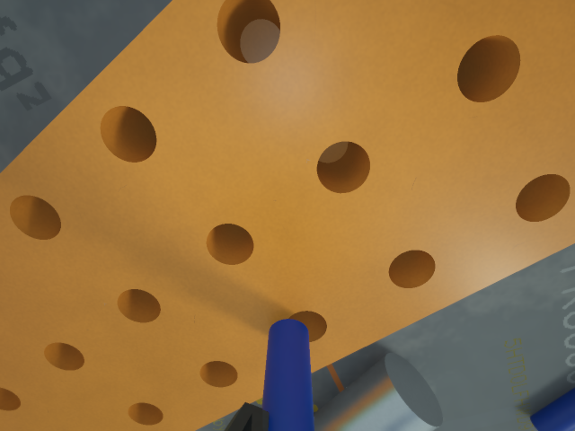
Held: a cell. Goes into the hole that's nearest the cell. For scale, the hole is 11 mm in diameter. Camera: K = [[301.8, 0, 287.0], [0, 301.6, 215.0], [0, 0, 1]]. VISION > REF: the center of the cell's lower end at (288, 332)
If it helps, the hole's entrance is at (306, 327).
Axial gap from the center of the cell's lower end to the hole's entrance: 1 mm
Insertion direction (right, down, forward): [0.01, -0.41, 0.91]
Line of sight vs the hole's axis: 44°
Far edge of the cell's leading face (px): (289, 346)

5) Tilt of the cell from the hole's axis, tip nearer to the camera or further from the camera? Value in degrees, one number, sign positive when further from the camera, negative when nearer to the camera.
-2

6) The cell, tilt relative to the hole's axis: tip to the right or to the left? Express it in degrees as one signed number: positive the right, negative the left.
0
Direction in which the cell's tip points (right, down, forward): [0.02, -0.45, 0.90]
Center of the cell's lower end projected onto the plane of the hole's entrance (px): (288, 328)
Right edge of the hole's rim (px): (326, 326)
